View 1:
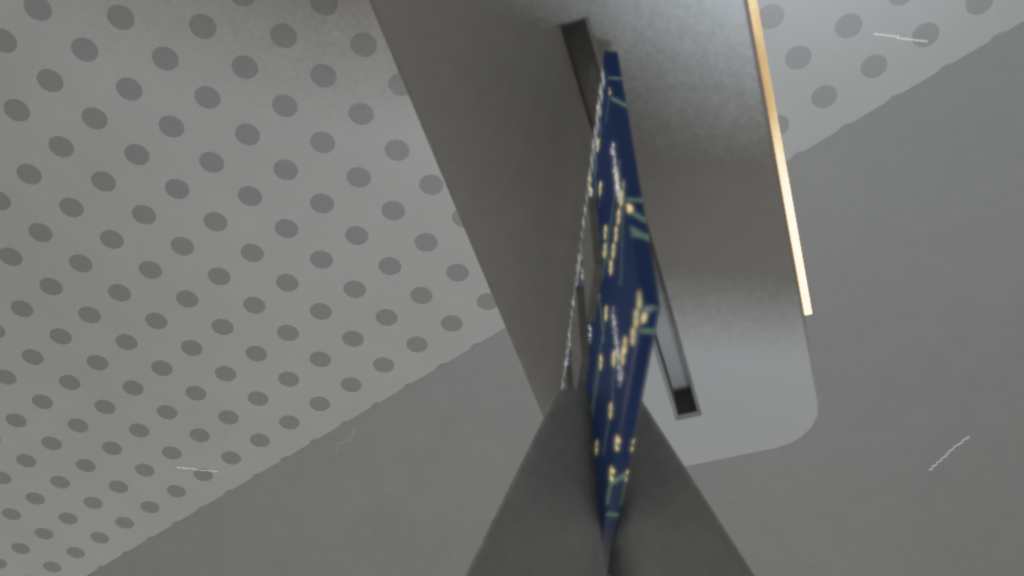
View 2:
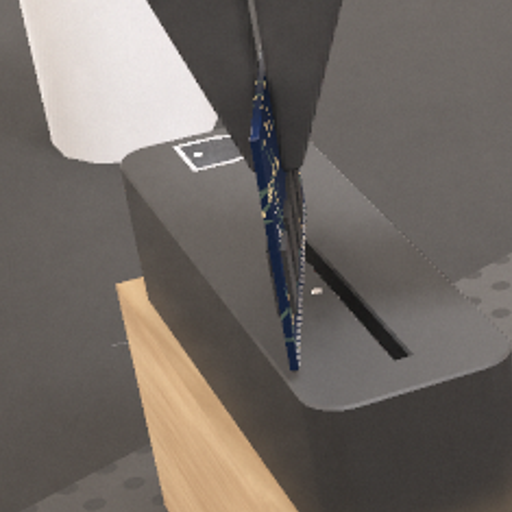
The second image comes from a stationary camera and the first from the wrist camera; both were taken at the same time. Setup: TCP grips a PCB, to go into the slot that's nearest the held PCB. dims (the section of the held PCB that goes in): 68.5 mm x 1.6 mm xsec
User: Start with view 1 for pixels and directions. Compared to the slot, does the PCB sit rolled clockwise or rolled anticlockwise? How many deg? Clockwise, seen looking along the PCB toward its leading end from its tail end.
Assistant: 20.9 degrees clockwise

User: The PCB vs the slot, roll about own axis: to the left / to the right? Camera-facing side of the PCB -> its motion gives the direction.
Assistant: right

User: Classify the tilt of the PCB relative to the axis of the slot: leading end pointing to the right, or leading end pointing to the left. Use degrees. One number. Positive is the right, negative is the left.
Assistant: 0.0

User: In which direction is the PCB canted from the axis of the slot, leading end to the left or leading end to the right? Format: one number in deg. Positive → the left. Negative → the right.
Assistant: 0.0

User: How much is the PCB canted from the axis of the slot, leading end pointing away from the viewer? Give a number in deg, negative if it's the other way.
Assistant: -0.2

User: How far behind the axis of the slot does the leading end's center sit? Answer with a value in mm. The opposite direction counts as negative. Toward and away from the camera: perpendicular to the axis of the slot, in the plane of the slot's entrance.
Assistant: 1.7

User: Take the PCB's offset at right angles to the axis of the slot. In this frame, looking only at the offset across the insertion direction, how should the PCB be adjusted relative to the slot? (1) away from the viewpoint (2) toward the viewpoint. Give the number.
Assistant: 2

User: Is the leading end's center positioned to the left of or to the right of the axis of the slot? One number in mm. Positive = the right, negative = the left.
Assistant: -8.3

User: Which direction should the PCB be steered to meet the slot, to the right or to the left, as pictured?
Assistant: It should be steered to the right.
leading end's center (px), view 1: (581, 274)
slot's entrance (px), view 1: (638, 248)
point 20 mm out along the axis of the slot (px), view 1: (653, 343)
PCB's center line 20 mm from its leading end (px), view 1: (589, 373)
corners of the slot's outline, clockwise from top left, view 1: (559, 28), (585, 21), (698, 413), (678, 417)
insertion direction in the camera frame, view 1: [0.00, -0.63, 0.78]
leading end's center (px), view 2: (299, 288)
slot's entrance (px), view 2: (339, 286)
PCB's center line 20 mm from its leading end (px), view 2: (284, 199)
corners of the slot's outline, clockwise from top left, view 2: (276, 225), (290, 221), (410, 354), (394, 359)
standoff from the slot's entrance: 2.1 mm
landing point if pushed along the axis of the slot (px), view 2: (301, 297)
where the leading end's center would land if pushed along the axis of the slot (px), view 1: (580, 264)
